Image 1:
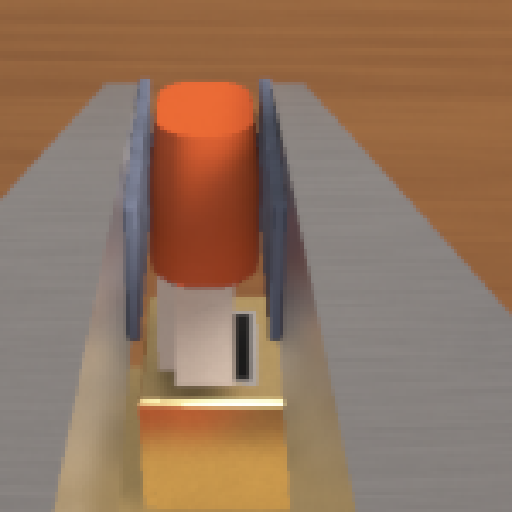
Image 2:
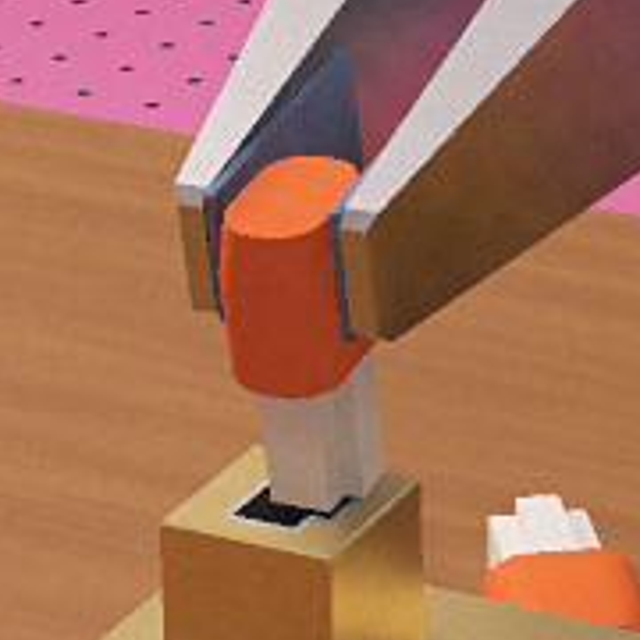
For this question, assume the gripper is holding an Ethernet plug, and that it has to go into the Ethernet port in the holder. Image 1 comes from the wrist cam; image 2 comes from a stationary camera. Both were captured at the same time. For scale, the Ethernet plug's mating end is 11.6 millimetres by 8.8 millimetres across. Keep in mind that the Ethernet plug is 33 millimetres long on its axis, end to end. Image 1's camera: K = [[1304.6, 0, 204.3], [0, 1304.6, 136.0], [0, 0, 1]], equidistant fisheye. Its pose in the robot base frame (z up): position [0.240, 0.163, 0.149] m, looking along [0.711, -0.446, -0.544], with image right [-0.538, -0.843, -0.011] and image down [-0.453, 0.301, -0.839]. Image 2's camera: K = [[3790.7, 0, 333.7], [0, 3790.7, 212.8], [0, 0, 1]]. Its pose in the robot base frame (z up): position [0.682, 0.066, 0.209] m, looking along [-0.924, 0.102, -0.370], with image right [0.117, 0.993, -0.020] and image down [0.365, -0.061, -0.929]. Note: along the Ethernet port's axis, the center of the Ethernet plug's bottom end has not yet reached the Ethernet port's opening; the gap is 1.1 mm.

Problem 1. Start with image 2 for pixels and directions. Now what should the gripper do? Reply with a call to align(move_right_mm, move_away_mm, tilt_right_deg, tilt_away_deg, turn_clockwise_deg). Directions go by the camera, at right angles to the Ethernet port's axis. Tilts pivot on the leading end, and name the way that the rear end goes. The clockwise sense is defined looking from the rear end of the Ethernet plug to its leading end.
align(-3.5, -2.3, 5, 8, 2)
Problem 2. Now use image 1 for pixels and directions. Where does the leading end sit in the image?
[204, 360]
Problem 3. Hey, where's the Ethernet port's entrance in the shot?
[221, 346]
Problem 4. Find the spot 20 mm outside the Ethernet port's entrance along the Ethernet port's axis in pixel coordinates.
[221, 215]
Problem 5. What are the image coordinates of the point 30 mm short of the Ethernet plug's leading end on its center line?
[204, 130]
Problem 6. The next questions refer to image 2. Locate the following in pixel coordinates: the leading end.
[325, 477]
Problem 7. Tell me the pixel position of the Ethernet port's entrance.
[291, 497]
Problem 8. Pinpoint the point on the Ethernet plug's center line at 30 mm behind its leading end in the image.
[294, 221]
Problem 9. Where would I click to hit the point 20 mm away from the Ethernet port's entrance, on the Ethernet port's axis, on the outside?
[286, 314]
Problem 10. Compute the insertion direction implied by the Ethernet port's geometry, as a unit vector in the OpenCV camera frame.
[0.02, 0.93, 0.37]
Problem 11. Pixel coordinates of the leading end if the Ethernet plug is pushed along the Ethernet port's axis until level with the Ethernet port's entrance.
[325, 487]
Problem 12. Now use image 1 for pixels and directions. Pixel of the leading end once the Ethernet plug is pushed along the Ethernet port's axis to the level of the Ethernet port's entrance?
[204, 366]
